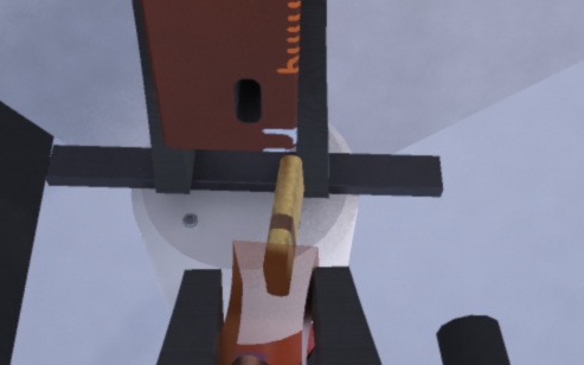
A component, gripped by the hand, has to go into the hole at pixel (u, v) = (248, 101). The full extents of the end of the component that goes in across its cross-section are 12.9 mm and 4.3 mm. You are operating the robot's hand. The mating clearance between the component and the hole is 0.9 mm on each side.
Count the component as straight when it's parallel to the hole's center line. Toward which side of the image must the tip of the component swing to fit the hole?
Left
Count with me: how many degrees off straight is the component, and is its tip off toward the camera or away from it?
5 degrees, toward the camera.
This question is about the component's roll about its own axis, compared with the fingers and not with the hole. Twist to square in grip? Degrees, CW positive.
+4°
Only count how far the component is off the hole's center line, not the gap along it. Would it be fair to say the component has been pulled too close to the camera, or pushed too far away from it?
pulled
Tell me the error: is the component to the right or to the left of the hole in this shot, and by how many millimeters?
To the right, 11.0 millimeters
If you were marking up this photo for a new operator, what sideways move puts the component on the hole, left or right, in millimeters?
Left, 11.0 mm
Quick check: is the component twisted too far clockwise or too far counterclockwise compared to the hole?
counterclockwise
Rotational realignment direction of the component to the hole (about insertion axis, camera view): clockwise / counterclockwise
clockwise
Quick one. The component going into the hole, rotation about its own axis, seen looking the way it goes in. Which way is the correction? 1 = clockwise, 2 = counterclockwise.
1
